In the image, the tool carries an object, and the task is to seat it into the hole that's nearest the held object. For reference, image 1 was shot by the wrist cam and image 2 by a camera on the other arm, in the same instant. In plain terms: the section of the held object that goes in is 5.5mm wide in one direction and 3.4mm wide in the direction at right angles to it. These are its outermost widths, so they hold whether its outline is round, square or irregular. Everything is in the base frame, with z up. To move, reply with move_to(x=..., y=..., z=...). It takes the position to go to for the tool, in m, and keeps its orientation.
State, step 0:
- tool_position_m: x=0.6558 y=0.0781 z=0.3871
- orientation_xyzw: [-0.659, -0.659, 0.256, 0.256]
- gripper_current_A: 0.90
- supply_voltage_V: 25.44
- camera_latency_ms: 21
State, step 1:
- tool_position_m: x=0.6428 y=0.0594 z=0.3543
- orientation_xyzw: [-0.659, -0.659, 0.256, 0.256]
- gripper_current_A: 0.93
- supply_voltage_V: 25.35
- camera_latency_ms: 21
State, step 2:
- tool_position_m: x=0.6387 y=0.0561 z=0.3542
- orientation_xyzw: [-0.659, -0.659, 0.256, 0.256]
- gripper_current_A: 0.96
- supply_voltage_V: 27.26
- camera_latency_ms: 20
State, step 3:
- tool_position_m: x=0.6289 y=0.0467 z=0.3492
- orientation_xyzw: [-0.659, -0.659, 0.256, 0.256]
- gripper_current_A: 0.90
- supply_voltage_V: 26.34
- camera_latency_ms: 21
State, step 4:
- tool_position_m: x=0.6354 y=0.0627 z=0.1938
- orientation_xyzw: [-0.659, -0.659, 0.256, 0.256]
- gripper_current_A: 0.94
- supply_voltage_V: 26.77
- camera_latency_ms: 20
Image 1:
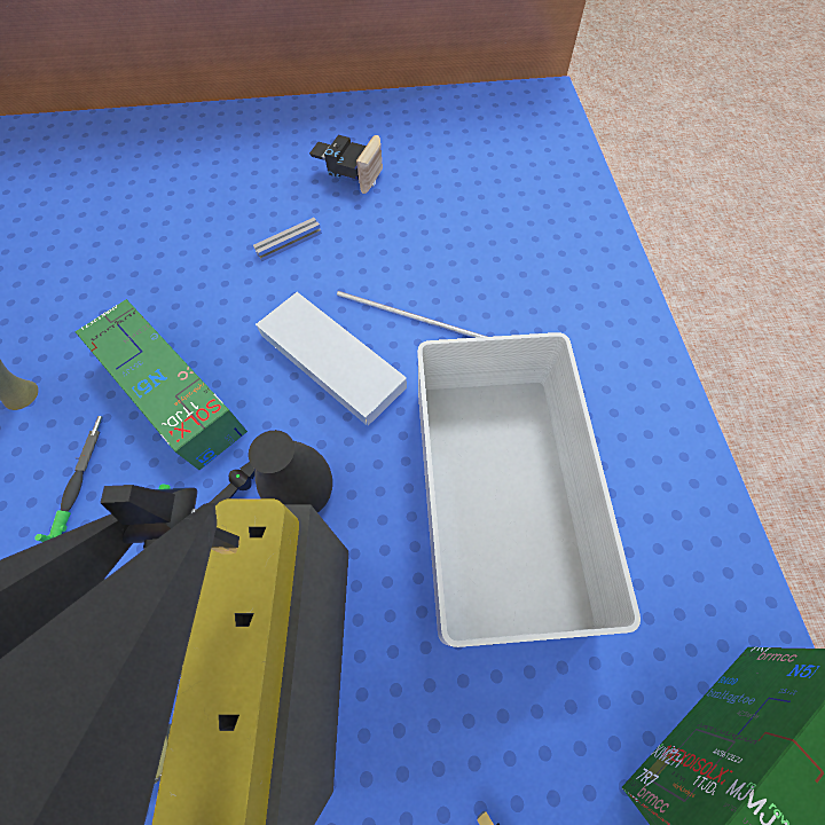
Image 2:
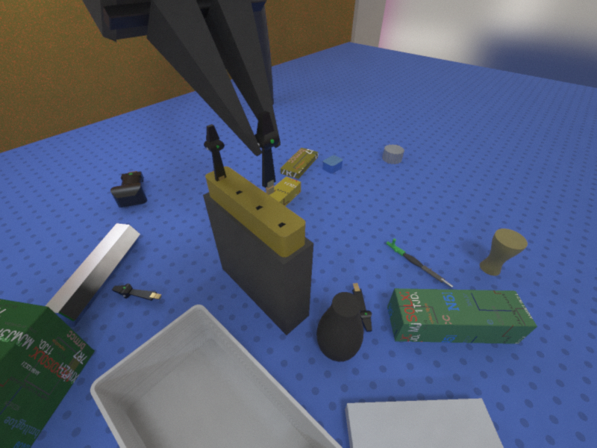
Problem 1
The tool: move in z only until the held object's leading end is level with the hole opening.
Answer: move_to(x=0.6354, y=0.0627, z=0.1685)
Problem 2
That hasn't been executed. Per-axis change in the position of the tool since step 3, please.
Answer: x=0.0065 y=0.0160 z=-0.1554
